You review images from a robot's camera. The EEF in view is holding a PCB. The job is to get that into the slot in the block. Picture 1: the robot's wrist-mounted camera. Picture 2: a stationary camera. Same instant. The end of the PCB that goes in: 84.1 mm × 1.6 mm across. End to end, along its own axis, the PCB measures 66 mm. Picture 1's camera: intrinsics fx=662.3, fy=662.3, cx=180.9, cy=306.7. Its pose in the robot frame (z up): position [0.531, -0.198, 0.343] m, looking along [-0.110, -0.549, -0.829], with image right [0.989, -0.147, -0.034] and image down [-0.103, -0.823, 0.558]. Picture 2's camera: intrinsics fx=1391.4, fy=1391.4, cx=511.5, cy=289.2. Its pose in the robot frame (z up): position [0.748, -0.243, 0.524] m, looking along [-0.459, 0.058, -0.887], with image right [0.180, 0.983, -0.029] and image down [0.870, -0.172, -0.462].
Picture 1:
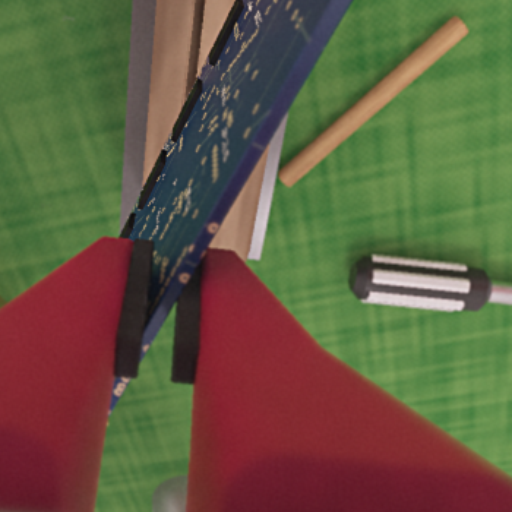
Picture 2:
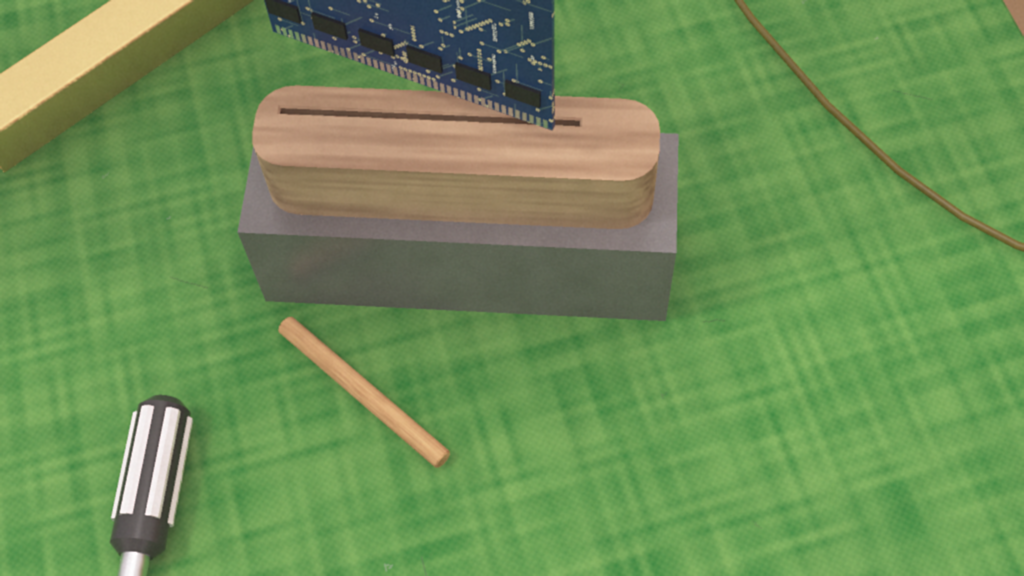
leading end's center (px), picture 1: (180, 120)
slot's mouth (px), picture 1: (191, 78)
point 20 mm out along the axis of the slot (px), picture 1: (189, 108)
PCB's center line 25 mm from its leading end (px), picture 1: (175, 170)
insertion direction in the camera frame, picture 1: [0.03, -0.56, 0.83]
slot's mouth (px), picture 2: (429, 115)
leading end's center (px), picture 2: (410, 78)
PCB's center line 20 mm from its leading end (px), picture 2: (403, 32)
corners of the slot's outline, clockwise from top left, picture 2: (286, 107), (574, 119), (574, 124), (285, 112)
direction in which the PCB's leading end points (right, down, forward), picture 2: [0.03, 0.46, 0.89]
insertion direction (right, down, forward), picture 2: [0.03, 0.46, 0.89]
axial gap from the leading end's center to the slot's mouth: 0.015 m
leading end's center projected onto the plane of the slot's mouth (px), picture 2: (415, 111)
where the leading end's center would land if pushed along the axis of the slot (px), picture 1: (183, 96)
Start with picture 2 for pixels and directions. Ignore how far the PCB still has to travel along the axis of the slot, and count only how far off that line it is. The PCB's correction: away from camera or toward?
Toward the camera.
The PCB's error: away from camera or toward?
Away from the camera.
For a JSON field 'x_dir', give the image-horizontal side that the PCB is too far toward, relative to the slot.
left
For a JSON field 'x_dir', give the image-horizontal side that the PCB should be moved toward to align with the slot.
right
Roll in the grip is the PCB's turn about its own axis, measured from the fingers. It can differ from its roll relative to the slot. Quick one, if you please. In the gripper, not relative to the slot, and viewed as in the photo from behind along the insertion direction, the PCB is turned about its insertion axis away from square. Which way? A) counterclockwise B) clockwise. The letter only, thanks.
B
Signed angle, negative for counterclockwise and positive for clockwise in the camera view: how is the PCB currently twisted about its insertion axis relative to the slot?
20°
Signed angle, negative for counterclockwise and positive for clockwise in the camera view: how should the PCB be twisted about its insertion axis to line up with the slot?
-20°
